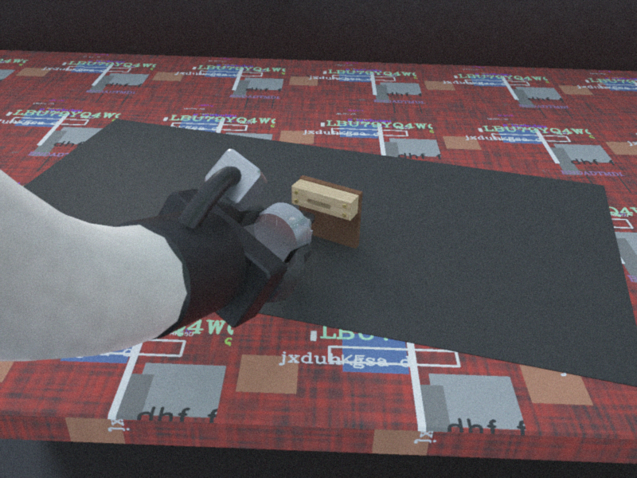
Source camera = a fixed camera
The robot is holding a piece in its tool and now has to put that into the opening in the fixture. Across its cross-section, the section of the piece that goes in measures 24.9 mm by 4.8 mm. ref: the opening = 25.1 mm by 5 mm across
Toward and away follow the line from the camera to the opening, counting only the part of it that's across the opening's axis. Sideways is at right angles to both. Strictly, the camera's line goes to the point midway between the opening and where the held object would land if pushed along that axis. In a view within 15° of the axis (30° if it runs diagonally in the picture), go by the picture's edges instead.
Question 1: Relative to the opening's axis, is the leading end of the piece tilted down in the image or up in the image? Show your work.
Leading end at (308, 213)
50 mm back along its center line: (276, 236)
If it were straight, that would be at (280, 239)
The difference has a component of 4.3 px up in the image
At about 1.16 px/mm, that's 4.3 / 1.16 = 3.7 mm
Its rear end leans asin(3.7 / 50) = 4° that way, so its leading end points down in the image
Answer: Down
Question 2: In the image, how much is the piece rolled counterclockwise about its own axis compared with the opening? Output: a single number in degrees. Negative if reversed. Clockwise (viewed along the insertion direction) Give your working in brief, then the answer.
Across its leading end, its midline runs from (301, 211) to (315, 215)
Matched to the opening, that would run from (301, 210) to (315, 215)
So it's rolled about 1° counterclockwise
Answer: 1
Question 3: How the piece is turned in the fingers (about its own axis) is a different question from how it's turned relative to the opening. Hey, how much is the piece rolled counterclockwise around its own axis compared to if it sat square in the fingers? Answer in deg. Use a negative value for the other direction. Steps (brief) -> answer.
Across its leading end, its midline runs from (301, 211) to (315, 215)
Square in the fingers, that would run from (301, 208) to (314, 218)
So it's rolled about 23° counterclockwise
Answer: 23
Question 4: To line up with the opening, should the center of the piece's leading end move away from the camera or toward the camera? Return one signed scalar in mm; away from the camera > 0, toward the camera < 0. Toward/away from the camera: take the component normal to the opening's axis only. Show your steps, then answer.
Leading end at (308, 213), opening at (318, 203)
Gap along the axis ≈ 9.8 mm
Pushed straight in, it lands at (313, 208)
Its miss has a component of 7.4 px away from the camera
Scale that way ≈ 0.83 px/mm
Offset = 7.4 / 0.83 = 8.9 mm
Answer: -8.9
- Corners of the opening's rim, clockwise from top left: (307, 198), (330, 204), (330, 209), (307, 202)
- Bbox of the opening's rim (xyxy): [307, 198, 330, 209]
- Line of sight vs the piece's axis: 43°
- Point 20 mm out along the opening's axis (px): (308, 213)
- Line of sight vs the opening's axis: 40°
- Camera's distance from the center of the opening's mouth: 59.5 cm
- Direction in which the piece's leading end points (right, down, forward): [0.55, -0.44, 0.71]
